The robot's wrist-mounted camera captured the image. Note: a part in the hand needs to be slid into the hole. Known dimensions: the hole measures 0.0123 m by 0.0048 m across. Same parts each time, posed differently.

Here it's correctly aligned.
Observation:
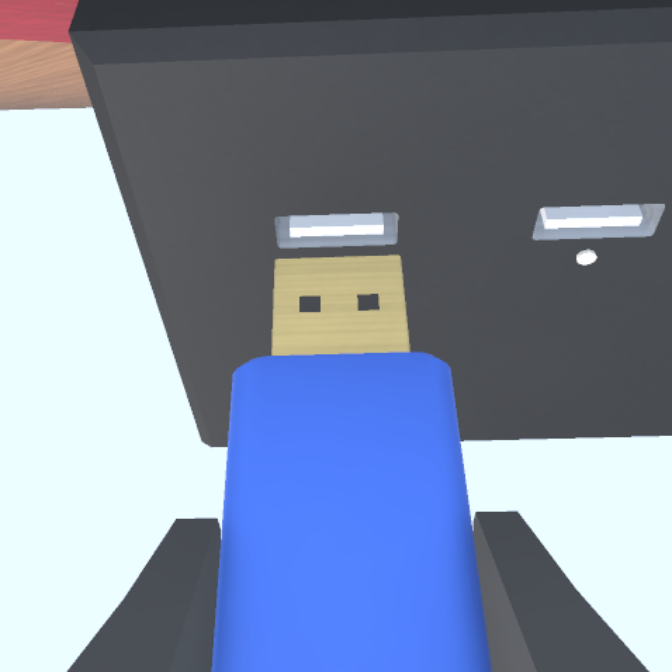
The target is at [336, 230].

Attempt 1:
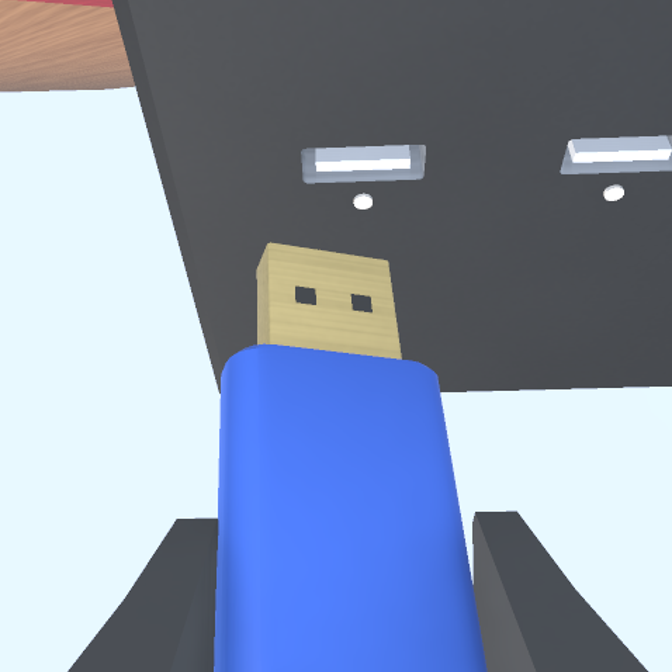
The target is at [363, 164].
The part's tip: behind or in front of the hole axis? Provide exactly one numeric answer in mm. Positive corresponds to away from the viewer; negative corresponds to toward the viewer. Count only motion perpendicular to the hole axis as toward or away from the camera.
3.3
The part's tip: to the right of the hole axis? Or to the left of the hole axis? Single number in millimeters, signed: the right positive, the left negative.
-4.4
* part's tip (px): [322, 263]
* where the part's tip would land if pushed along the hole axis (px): [321, 189]

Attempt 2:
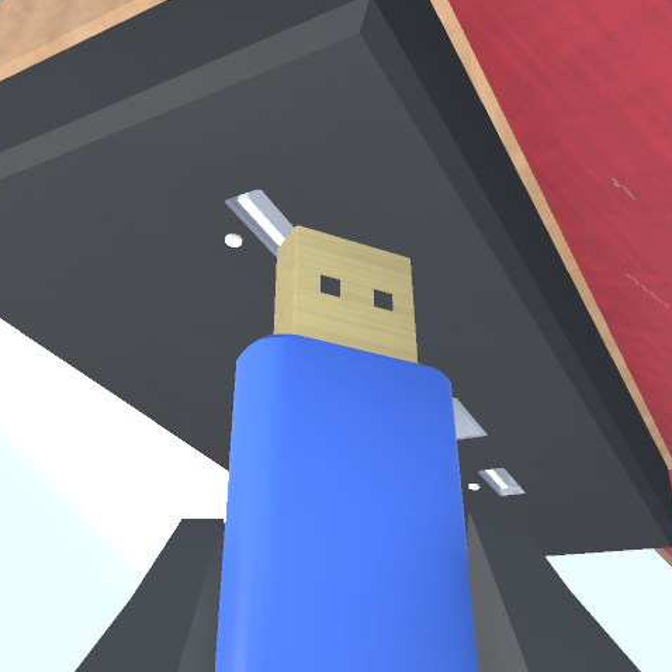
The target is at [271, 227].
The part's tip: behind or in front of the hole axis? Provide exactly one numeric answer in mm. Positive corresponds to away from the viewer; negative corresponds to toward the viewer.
-11.6
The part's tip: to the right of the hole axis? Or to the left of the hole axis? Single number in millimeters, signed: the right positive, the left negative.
7.8
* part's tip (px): [344, 252]
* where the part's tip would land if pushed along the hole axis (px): [351, 165]

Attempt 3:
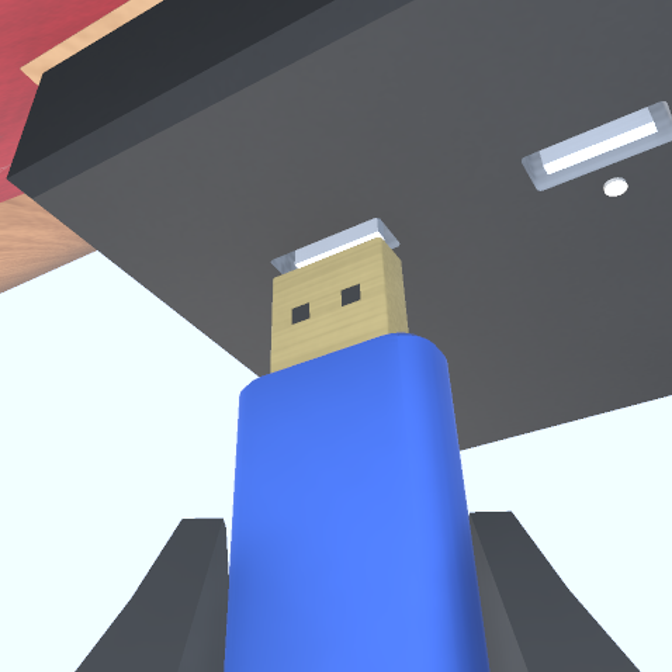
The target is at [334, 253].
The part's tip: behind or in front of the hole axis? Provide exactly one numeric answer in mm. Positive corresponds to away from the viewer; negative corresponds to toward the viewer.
-0.1
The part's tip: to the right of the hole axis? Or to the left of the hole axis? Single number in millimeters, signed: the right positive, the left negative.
0.1
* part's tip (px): [336, 268]
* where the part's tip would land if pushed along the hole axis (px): [335, 252]

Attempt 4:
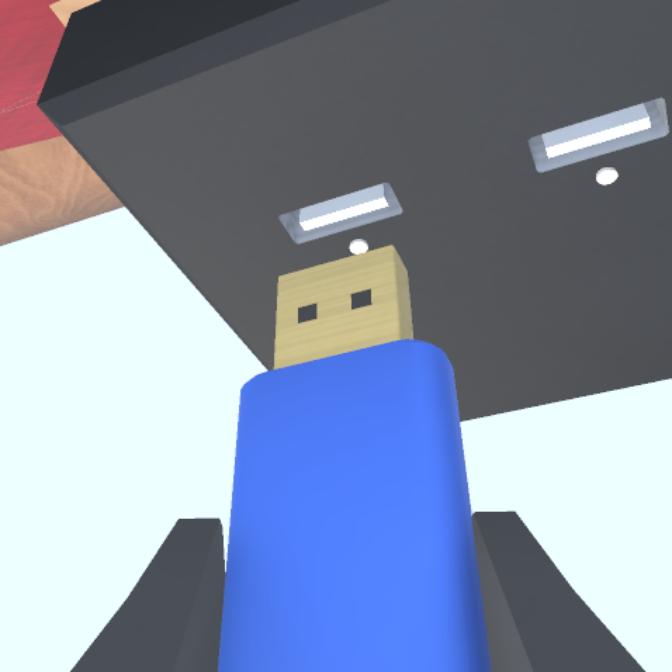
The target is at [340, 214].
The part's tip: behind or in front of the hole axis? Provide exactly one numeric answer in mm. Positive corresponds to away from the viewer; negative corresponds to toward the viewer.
0.1
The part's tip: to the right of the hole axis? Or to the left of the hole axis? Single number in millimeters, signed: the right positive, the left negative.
0.0
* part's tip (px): [342, 273]
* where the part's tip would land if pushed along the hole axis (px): [340, 215]

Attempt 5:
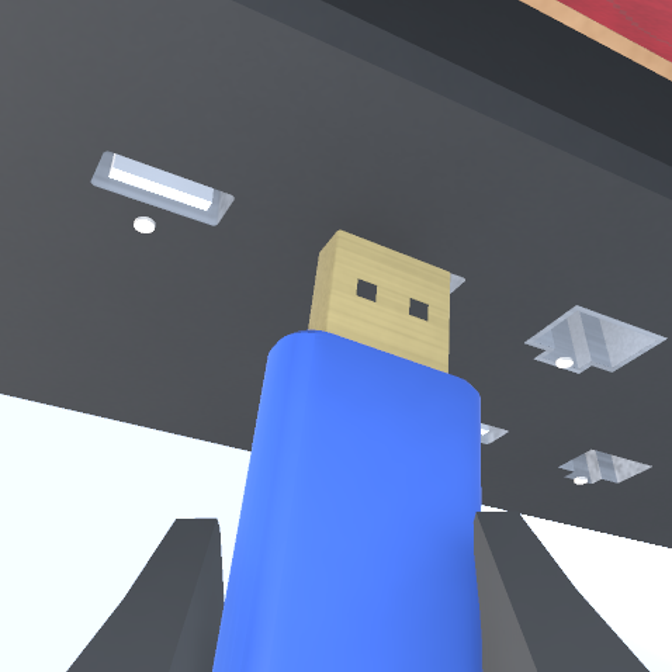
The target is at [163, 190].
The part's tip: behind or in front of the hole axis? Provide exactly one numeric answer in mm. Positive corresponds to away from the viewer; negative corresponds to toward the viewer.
5.0
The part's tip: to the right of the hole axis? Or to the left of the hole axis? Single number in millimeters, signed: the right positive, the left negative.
21.0
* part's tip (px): [385, 261]
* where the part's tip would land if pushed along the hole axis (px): [383, 237]

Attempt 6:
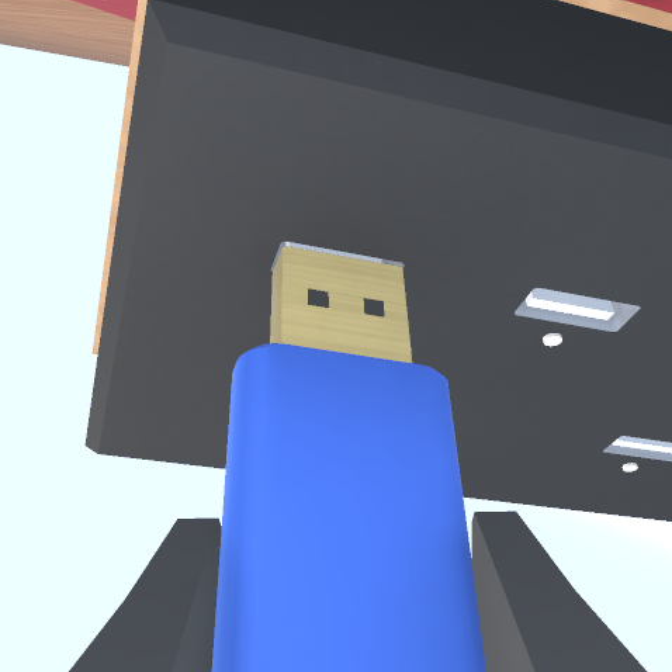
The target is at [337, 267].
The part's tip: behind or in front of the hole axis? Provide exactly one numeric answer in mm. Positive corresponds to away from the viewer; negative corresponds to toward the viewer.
0.0
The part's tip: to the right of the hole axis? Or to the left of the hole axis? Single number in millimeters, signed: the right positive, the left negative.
0.0
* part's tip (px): [337, 269]
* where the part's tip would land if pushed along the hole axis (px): [337, 267]

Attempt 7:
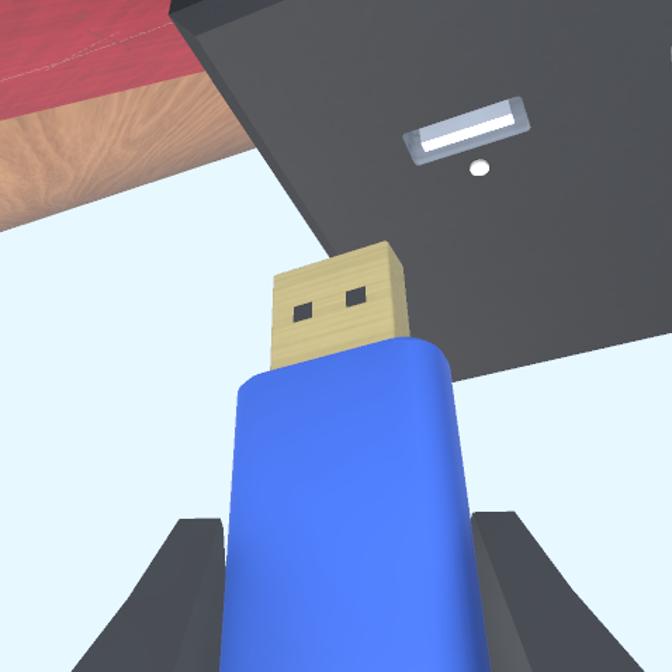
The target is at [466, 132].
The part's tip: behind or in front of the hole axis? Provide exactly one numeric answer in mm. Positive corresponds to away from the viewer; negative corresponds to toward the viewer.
3.8
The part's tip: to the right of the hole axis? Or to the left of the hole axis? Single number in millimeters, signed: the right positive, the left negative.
-14.2
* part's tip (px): [337, 270]
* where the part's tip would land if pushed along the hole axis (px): [334, 176]
